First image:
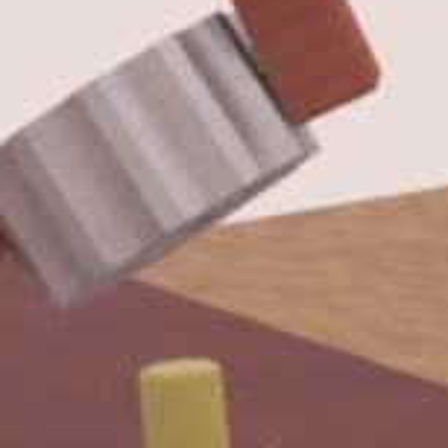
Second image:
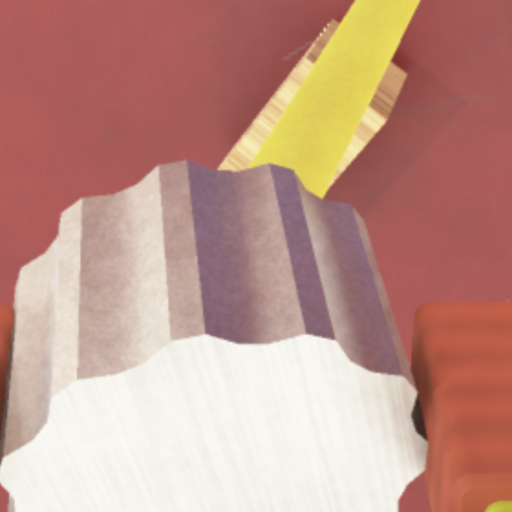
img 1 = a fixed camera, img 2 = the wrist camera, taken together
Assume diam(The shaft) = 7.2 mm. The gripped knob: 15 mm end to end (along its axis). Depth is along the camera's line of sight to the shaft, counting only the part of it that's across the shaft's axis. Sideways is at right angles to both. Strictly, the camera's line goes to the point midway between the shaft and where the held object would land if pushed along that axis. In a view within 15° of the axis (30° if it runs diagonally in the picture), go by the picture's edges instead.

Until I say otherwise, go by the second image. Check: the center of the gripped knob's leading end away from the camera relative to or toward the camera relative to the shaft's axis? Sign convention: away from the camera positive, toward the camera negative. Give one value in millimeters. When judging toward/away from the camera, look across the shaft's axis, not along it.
2
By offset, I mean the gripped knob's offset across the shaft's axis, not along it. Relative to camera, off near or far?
Far
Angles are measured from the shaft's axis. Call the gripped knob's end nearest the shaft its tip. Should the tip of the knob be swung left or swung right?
It should be swung right.
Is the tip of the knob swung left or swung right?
It's swung left.
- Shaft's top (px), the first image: (178, 367)
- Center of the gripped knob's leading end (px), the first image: (185, 233)
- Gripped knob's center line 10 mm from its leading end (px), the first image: (125, 139)
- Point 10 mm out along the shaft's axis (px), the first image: (166, 258)
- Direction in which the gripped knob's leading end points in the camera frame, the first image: [0.53, 0.85, -0.09]
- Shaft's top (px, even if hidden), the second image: (272, 205)
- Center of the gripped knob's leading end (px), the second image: (201, 297)
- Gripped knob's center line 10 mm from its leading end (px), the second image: (213, 415)
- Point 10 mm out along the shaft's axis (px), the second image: (231, 277)
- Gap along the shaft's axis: 12 mm
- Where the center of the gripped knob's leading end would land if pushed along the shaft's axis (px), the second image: (253, 209)
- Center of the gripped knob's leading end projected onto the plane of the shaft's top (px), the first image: (199, 363)
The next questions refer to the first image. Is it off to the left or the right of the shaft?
right
